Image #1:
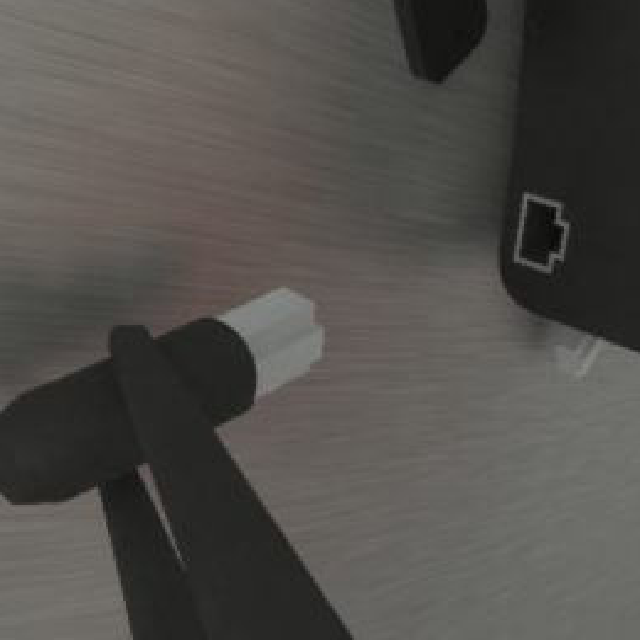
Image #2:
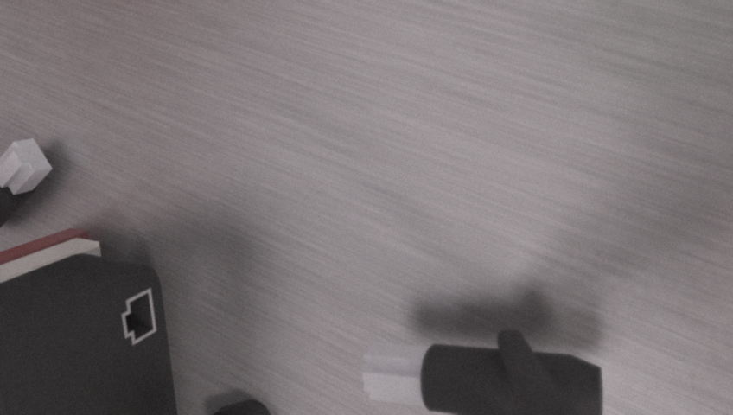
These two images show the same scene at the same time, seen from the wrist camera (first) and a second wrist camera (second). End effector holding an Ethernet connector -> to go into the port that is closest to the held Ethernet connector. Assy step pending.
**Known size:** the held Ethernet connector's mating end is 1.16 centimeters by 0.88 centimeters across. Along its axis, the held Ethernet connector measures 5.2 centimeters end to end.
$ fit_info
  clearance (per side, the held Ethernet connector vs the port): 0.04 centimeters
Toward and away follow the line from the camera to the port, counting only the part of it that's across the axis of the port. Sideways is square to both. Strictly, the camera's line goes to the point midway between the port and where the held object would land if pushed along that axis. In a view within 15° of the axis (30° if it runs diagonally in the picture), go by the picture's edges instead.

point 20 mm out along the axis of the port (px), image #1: (488, 252)
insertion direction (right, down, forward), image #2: [-0.91, -0.10, 0.40]
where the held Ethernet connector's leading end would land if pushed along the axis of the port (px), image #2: (140, 315)
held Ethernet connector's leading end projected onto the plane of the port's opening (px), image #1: (539, 236)
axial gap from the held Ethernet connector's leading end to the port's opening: 75.0 mm
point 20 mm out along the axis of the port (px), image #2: (194, 328)
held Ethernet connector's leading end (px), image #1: (297, 328)

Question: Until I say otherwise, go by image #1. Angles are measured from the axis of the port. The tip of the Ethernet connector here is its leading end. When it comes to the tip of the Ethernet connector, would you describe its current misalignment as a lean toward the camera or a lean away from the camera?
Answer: Toward

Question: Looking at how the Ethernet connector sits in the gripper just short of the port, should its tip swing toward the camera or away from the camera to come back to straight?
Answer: Its tip should swing 5° away from the camera.

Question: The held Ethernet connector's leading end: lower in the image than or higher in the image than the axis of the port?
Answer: lower

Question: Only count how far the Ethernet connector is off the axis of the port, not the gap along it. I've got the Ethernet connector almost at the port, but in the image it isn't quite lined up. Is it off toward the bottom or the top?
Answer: bottom
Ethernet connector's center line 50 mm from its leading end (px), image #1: (12, 461)

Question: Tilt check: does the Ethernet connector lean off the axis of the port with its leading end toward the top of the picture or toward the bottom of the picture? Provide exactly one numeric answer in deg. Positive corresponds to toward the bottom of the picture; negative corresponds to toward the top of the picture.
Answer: -6

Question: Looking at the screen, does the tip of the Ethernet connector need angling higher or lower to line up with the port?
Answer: Lower
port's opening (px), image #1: (537, 233)
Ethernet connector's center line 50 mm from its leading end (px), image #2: (593, 393)
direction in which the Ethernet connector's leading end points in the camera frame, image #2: [-0.90, 0.03, 0.43]
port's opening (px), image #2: (141, 316)
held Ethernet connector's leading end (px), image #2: (371, 370)

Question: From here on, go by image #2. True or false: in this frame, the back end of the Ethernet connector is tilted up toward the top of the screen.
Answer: True

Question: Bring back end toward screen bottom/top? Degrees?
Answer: Toward screen bottom, 7°
